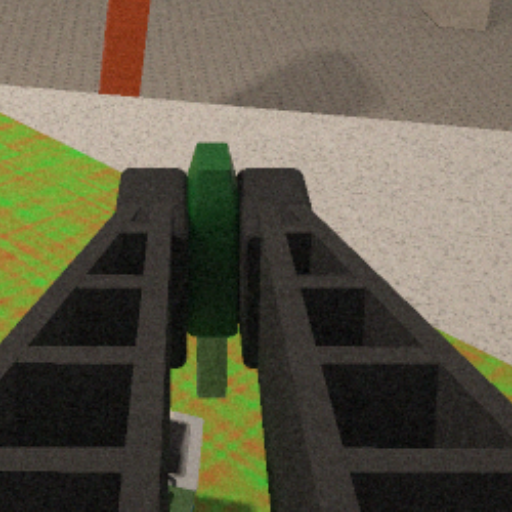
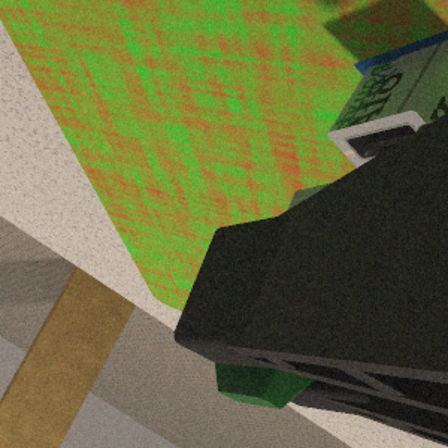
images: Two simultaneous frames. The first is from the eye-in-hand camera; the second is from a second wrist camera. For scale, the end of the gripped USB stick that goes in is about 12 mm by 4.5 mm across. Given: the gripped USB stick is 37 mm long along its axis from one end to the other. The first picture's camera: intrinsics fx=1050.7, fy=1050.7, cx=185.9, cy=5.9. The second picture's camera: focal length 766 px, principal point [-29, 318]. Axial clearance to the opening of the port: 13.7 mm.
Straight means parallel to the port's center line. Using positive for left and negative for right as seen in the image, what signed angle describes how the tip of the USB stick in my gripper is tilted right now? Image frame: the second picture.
9.1°
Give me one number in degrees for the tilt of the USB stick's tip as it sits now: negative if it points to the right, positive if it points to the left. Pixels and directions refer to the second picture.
+9.1°
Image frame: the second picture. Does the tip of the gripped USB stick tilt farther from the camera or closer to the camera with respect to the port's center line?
Closer
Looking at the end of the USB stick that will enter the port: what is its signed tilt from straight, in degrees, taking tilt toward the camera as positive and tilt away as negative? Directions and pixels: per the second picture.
7.8°
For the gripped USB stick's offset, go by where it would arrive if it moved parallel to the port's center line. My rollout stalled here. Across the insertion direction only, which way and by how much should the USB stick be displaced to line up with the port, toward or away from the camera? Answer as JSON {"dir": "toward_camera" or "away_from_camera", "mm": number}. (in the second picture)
{"dir": "away_from_camera", "mm": 1.7}
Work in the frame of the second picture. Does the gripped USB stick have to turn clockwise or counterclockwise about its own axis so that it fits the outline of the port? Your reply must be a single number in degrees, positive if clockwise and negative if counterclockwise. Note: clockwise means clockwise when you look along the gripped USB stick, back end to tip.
4.1
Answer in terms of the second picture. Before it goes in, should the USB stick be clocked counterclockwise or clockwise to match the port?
clockwise
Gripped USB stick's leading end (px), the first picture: [211, 376]
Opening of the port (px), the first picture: [170, 445]
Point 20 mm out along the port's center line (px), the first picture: [196, 339]
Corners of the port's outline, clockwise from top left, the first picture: [159, 417], [187, 424], [182, 476], [151, 468]
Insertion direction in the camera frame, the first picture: [-0.21, 0.94, 0.27]
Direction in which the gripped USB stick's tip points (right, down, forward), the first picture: [0.00, 0.97, 0.24]
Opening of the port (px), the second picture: [384, 142]
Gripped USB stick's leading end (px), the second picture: [330, 190]
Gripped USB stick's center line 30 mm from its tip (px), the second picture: [264, 358]
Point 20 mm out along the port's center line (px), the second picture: [328, 235]
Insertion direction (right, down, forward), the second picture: [0.56, -0.80, 0.20]
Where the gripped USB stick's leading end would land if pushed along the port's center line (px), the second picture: [368, 128]
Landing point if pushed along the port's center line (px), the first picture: [193, 448]
